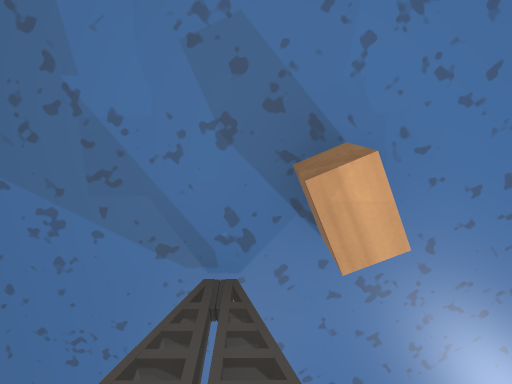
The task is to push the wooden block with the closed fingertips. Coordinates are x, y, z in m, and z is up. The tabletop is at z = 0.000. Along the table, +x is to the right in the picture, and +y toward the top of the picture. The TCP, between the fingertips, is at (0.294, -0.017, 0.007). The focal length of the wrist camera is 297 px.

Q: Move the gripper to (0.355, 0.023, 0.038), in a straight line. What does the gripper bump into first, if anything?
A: The wooden block

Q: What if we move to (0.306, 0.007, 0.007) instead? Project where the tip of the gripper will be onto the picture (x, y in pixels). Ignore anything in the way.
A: (250, 228)

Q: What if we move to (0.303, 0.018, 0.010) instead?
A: (241, 203)

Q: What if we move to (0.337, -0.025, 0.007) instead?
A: (327, 305)
